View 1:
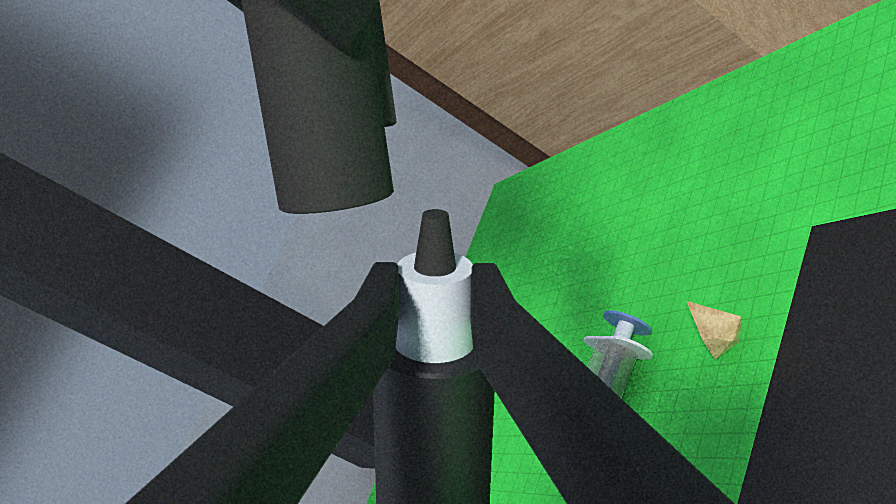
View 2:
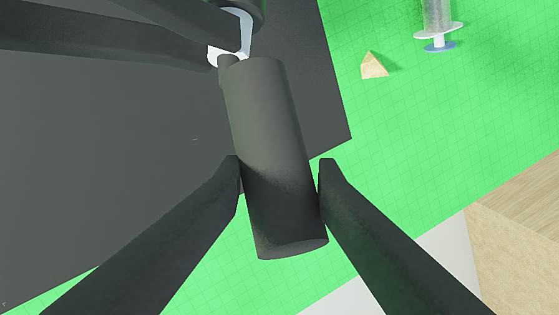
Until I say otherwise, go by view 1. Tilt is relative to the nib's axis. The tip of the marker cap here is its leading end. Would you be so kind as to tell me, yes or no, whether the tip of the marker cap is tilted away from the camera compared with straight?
No

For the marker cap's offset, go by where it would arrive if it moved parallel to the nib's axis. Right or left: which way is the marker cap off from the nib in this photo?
It's off to the left.

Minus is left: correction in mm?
16.4 mm

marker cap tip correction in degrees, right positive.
-7

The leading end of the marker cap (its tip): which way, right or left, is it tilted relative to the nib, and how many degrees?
Right, 7°
